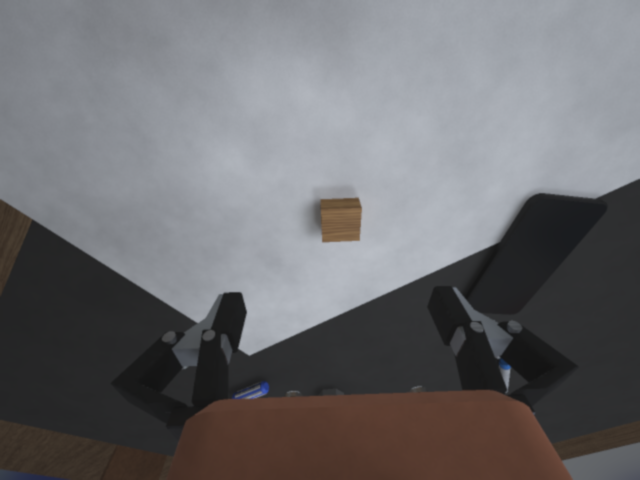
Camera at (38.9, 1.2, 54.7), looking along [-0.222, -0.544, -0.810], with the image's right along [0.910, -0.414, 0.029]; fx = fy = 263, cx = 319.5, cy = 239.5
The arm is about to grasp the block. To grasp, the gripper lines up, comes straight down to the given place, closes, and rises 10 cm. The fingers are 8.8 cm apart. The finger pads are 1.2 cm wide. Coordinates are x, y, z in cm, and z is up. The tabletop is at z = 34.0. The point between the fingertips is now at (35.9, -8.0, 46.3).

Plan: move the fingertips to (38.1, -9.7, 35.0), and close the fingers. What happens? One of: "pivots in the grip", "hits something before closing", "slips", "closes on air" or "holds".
slips
